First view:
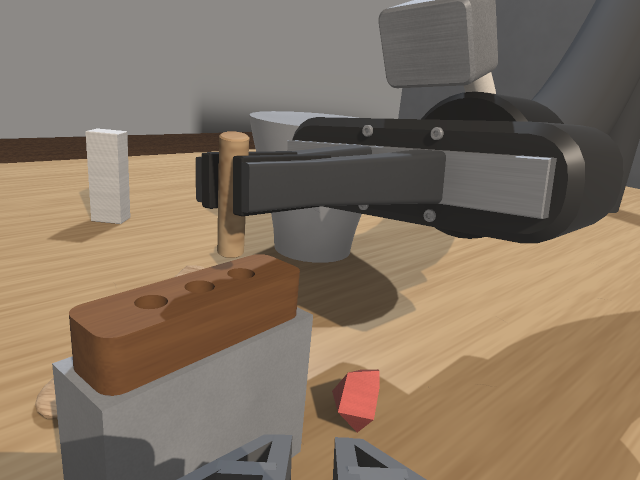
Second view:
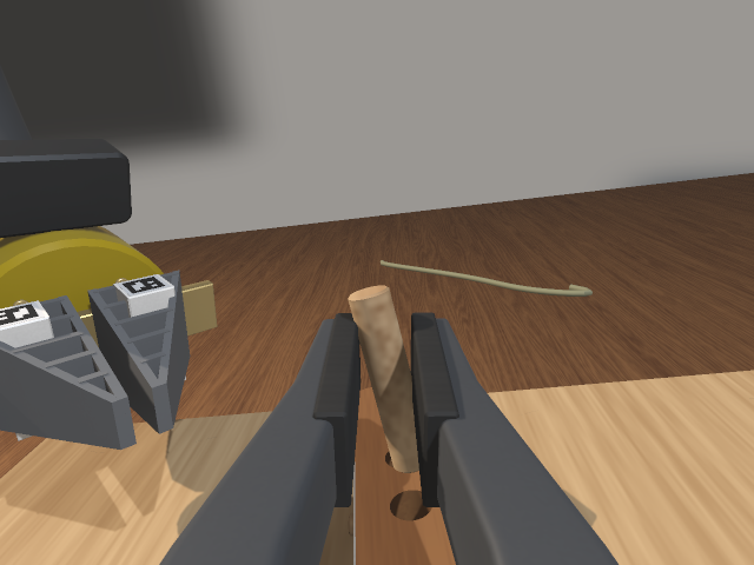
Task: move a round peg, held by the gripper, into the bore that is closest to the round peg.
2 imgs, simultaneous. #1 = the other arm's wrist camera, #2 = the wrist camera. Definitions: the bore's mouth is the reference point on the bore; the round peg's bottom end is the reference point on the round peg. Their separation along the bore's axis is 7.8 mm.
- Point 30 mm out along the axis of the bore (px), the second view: (395, 377)
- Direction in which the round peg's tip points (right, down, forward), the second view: [0.25, 0.95, 0.19]
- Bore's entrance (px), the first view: (241, 273)
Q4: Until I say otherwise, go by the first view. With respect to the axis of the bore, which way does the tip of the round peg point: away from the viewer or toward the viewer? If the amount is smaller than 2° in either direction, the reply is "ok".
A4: Away
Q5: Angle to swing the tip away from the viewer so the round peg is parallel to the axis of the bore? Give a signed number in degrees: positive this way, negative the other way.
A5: -9
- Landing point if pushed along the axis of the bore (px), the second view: (416, 492)
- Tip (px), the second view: (413, 462)
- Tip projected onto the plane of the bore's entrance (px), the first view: (229, 274)
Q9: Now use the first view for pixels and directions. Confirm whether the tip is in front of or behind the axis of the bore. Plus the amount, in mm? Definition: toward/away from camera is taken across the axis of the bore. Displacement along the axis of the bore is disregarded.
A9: 1 mm in front
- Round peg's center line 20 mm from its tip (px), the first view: (232, 194)
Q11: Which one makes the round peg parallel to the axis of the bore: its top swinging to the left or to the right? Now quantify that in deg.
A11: 0°
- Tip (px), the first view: (230, 252)
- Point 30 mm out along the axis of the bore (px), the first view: (244, 184)
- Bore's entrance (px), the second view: (411, 504)
